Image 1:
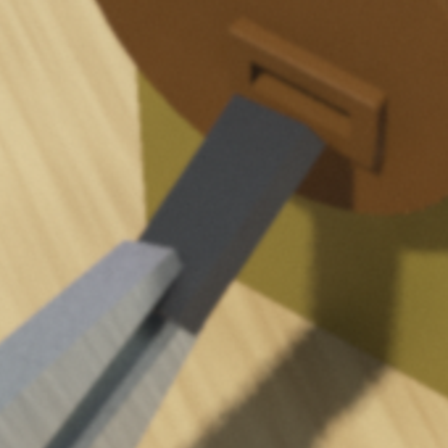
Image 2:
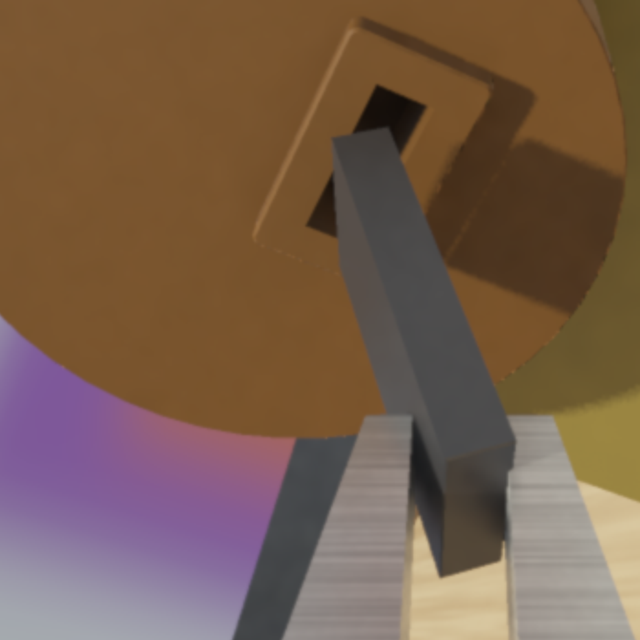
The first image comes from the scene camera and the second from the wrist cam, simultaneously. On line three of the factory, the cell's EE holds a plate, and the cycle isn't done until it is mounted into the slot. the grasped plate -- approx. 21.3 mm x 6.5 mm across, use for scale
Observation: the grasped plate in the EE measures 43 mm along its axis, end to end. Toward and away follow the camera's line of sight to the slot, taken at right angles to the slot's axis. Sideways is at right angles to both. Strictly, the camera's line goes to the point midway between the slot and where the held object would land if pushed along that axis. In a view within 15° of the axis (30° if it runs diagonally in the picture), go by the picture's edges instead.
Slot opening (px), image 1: (300, 100)
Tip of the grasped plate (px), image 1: (280, 118)
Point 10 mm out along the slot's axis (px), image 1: (270, 136)
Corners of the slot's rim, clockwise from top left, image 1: (250, 60), (351, 114), (349, 139), (250, 86)
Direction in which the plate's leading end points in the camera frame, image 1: [0.56, -0.83, -0.02]
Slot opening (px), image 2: (367, 169)
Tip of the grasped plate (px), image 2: (362, 199)
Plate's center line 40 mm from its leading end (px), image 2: (465, 485)
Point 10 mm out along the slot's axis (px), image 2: (361, 214)
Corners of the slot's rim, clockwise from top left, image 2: (376, 83), (434, 108), (359, 247), (305, 226)
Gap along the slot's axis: 5.5 mm
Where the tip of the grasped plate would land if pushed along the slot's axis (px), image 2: (365, 175)
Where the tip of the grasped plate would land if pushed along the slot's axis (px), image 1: (296, 98)

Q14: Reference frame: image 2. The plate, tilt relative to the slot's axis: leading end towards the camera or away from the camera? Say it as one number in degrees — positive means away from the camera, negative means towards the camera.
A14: -9.5

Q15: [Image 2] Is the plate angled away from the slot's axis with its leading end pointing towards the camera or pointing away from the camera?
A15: Towards

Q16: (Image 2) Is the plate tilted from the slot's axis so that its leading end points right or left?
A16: Left

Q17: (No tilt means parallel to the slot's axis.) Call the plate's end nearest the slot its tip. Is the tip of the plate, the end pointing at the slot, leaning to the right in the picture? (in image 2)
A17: No

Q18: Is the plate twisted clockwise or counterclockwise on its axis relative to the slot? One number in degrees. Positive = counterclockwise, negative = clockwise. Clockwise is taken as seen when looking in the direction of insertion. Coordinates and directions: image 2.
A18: +26.1

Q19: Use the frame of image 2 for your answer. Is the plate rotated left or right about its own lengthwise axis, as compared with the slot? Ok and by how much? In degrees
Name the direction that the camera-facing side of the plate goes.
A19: Left, 26.1°
